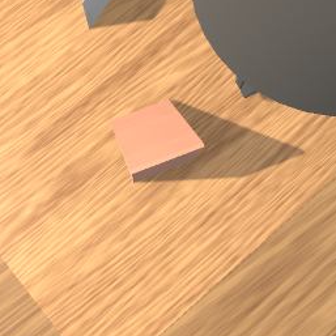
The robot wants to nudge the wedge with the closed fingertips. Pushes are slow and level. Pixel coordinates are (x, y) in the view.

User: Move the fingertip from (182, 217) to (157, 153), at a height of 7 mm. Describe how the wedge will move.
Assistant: It slides along with almost no turn.
